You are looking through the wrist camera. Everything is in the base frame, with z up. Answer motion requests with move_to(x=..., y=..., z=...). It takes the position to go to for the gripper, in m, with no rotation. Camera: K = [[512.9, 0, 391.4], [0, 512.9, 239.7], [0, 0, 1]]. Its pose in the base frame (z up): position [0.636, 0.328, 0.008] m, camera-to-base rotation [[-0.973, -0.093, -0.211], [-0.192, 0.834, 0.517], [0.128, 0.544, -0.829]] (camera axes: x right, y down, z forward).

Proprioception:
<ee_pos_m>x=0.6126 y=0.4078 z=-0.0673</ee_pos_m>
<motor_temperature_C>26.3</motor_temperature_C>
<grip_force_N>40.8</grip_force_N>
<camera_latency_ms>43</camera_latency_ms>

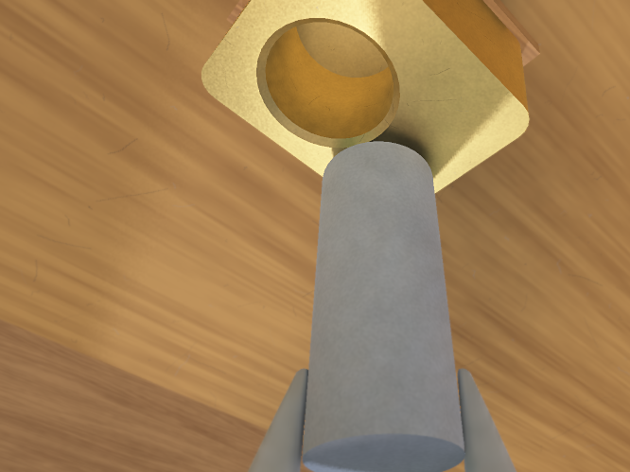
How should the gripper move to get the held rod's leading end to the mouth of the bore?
move_to(x=0.6296, y=0.3845, z=-0.0710)
